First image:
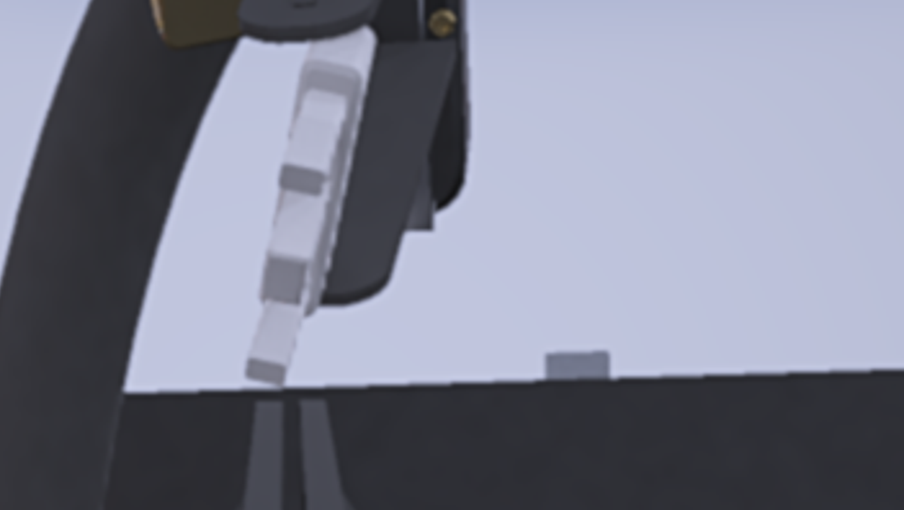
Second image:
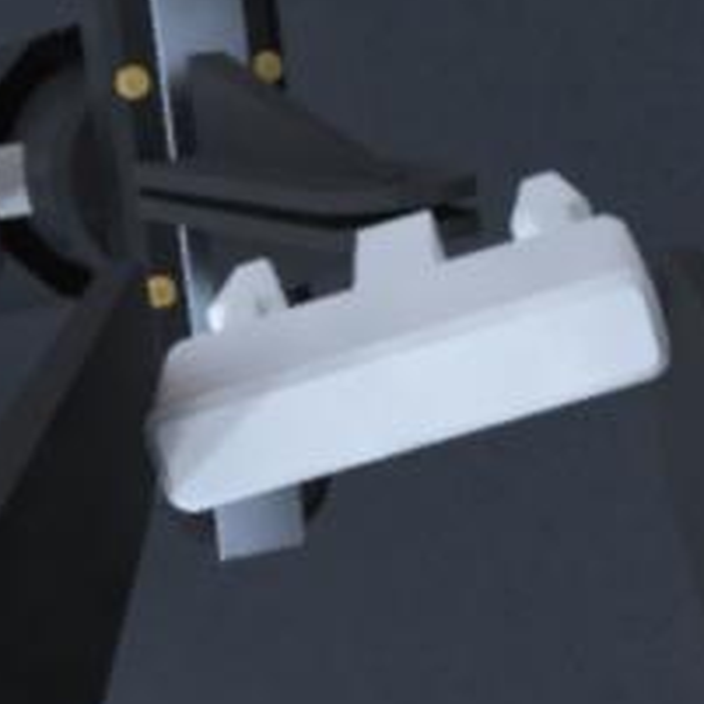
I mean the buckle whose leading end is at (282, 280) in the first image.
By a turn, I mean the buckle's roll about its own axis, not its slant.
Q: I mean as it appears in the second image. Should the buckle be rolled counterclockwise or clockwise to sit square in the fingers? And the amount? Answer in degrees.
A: 16° clockwise
